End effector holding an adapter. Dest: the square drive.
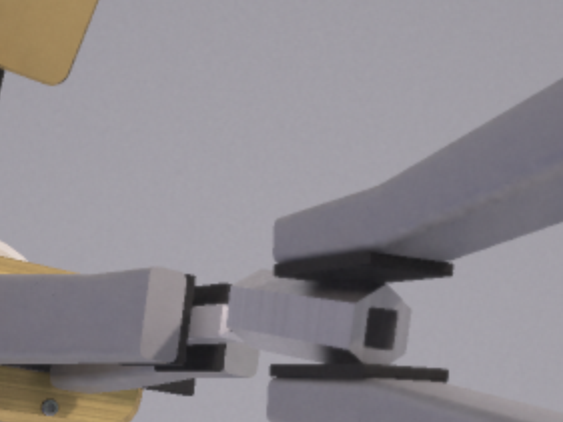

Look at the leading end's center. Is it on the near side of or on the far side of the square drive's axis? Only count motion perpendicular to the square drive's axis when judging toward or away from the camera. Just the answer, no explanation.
far side
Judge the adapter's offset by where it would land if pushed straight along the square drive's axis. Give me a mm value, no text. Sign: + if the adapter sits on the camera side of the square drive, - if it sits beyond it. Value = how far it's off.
-1.9
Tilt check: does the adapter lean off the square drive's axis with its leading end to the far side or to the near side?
near side
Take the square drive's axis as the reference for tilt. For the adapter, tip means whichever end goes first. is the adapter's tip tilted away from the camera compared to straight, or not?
no
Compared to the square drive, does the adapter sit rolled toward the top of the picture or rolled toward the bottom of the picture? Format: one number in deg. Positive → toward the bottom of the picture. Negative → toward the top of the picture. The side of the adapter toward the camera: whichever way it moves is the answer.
6
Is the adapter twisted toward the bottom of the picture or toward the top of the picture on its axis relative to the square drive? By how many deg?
down, 6°
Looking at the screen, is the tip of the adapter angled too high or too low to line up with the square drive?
Too high
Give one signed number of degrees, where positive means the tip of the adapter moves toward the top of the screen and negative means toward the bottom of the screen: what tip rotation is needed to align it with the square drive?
-8
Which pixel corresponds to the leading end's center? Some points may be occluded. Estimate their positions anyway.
[255, 308]
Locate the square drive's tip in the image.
[239, 322]
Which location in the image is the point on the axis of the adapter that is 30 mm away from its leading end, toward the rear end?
[364, 326]
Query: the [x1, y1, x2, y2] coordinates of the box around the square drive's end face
[225, 306, 252, 339]
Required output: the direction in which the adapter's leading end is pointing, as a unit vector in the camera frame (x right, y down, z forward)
[-0.62, -0.20, 0.76]
